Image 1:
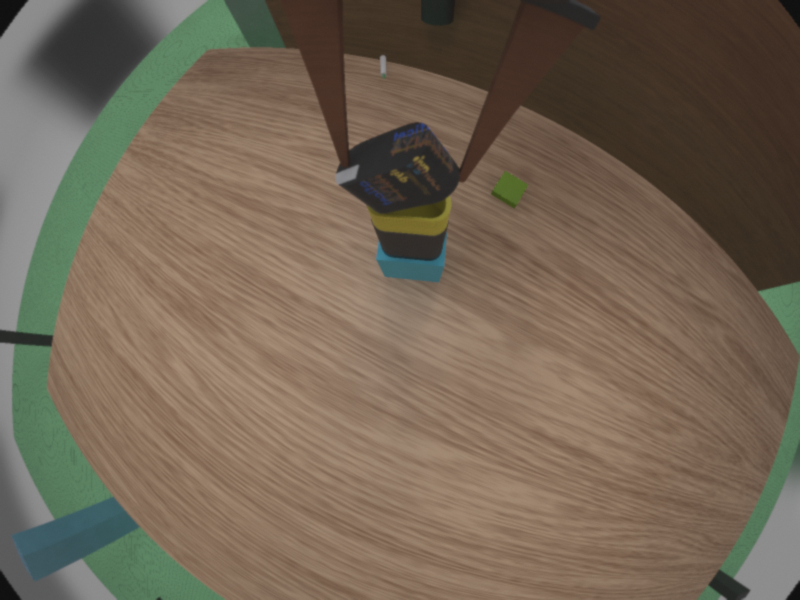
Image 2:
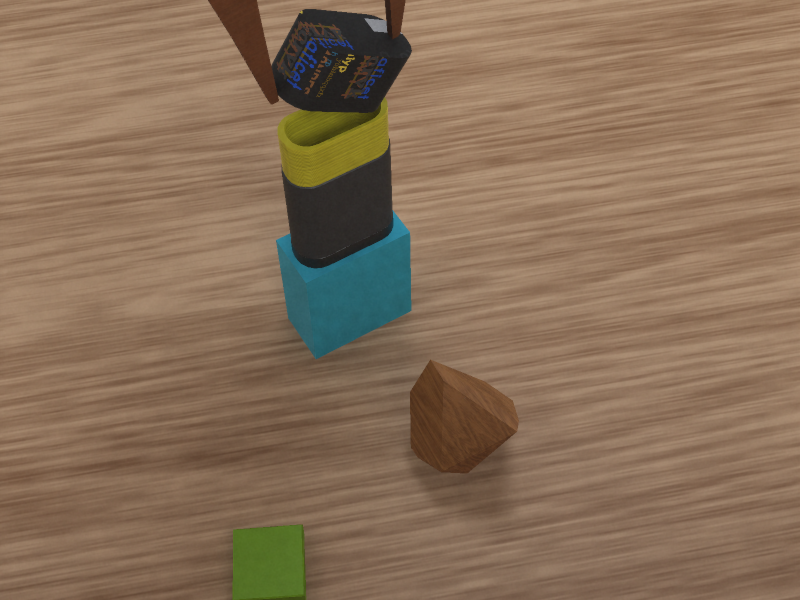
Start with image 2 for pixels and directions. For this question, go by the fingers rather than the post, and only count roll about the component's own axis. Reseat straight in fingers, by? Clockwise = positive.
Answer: -2°

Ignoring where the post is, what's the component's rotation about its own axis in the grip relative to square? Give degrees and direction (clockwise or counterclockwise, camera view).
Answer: 2° clockwise

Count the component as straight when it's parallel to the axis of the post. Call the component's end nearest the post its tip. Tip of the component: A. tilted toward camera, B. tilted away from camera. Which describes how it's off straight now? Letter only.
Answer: A

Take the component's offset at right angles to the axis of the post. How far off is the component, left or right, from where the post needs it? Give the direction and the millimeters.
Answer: 2.8 mm left

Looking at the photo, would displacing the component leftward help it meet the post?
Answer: No

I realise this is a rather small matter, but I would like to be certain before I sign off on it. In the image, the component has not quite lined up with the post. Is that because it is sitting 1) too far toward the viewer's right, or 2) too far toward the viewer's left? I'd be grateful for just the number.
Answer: 2

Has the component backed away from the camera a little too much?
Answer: No

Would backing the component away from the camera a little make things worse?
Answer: No

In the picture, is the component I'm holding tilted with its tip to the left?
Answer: Yes
